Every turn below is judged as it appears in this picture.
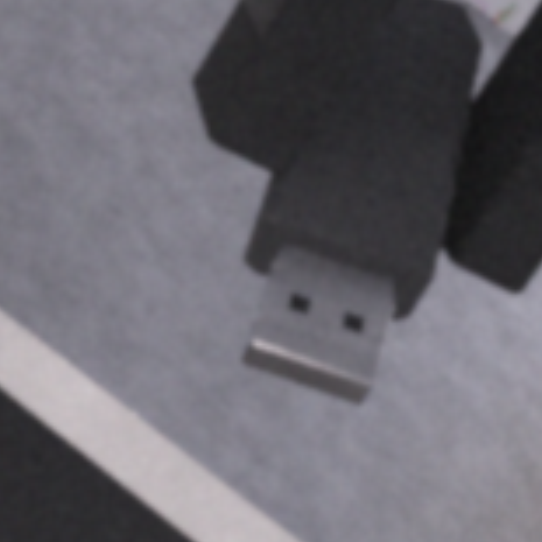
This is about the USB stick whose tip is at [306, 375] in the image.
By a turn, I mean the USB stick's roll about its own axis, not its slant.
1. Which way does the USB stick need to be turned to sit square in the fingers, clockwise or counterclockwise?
clockwise
